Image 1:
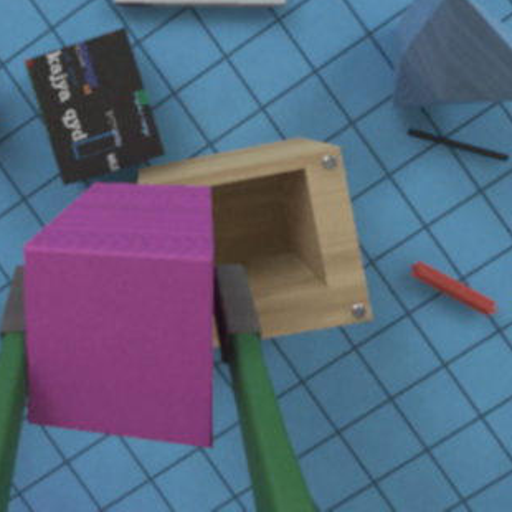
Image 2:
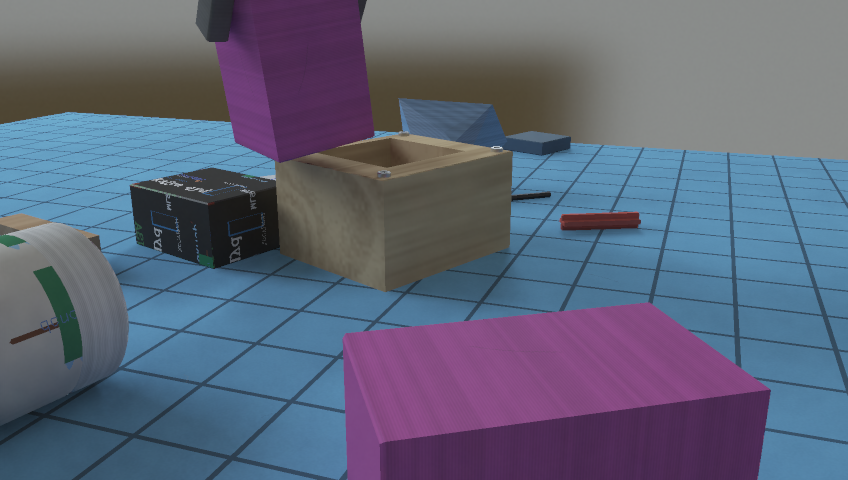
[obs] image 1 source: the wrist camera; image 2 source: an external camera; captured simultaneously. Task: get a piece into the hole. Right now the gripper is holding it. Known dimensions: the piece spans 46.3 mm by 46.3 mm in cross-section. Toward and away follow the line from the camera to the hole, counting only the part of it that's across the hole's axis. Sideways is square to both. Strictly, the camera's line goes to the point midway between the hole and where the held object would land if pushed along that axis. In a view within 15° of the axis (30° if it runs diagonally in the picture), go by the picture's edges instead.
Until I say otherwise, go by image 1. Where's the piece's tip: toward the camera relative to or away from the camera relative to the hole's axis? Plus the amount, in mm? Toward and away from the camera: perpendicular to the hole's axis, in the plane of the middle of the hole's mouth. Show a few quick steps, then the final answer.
Image 1: tip at [151, 240], hole at [254, 240]
Image 2: tip at [303, 140], hole at [388, 151]
Let g be the gap along the axis, d the offset away from image 1's camera, and s the offset to the right in image 1
s ≈ -38.7 mm
In image 1 it looks -23.3 mm out along the axis: 0.36 g + 0.9 d + 0.24 s = -23.3
In image 2 it looks 5.2 mm out along the axis: 0.98 g - 0.11 d + 0.16 s = 5.2
Solving: g = 9.5 mm, d = -19.3 mm
Final answer: Toward, 19.3 mm

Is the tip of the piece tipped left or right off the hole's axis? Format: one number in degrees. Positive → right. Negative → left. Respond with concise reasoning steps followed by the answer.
Tip at [151, 240]
50 mm back along its center line: [132, 295]
If it were straight, that would be at [155, 291]
The difference has a component of 22.6 px left
At about 3.32 px/mm, that's 22.6 / 3.32 = 6.8 mm
Its rear end leans asin(6.8 / 50) = 8° that way, so its tip points right
Final answer: 8

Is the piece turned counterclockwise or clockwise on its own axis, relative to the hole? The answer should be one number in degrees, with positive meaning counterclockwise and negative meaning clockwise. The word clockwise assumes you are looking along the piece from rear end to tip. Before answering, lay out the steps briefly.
Across its tip, its midline runs from [98, 237] to [208, 243]
Matched to the hole, that would run from [99, 247] to [207, 232]
So it's rolled about 11° clockwise
Final answer: -11

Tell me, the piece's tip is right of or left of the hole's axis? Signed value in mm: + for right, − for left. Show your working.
Tip at [151, 240], hole at [254, 240]
Gap along the axis ≈ 9.4 mm
Pushed straight in, it lands at [151, 233]
Its miss has a component of 91.8 px left
Scale that way ≈ 2.37 px/mm
Offset = 91.8 / 2.37 = 38.7 mm
Final answer: -38.7
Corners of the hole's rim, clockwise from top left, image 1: [181, 191], [304, 167], [328, 289], [205, 310]
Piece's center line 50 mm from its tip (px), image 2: [285, 25]
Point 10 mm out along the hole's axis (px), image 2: [388, 130]
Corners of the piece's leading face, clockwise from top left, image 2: [237, 143], [324, 121], [372, 137], [280, 162]
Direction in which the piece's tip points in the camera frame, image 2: [0.10, 0.91, 0.39]
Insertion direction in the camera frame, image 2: [0.00, 0.95, 0.30]
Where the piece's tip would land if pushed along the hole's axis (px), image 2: [304, 161]

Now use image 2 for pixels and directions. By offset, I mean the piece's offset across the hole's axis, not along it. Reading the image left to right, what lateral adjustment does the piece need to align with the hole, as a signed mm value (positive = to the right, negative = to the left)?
+38.8 mm
